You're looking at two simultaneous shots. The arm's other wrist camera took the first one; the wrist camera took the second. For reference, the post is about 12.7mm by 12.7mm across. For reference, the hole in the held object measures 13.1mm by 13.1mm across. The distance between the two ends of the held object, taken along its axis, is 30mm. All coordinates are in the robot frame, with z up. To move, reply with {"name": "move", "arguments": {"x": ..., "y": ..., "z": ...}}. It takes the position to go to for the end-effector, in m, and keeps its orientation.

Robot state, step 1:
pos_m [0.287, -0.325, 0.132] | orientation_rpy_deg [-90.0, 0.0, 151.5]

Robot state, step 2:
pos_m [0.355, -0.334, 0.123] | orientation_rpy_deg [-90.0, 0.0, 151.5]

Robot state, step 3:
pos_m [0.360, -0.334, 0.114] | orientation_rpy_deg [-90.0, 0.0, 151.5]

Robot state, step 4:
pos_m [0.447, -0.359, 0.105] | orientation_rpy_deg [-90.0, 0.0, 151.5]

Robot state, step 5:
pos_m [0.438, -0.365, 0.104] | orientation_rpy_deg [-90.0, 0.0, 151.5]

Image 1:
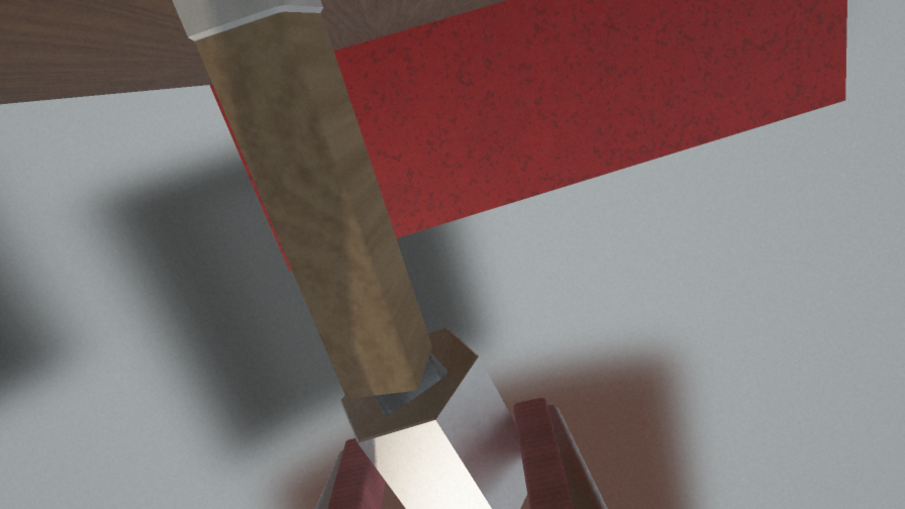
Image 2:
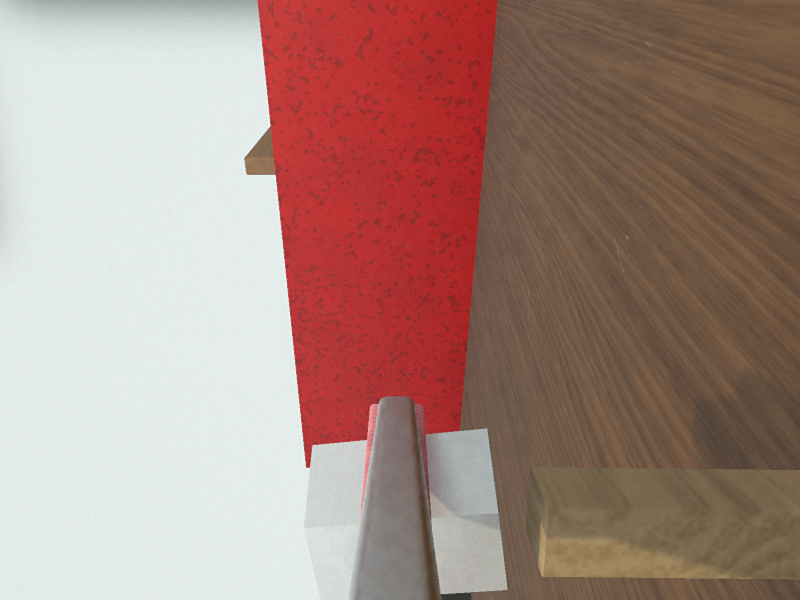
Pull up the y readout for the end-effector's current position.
-0.365 m

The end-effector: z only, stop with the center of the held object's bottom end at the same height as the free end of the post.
{"name": "move", "arguments": {"x": 0.438, "y": -0.365, "z": 0.098}}

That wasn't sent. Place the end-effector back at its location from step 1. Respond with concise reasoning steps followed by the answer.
Now at [0.438, -0.365, 0.104]
Move by [-0.151, 0.040, 0.028]
x: 0.438 - 0.151 = 0.287
y: -0.365 + 0.040 = -0.325
z: 0.104 + 0.028 = 0.132
Answer: {"name": "move", "arguments": {"x": 0.287, "y": -0.325, "z": 0.132}}
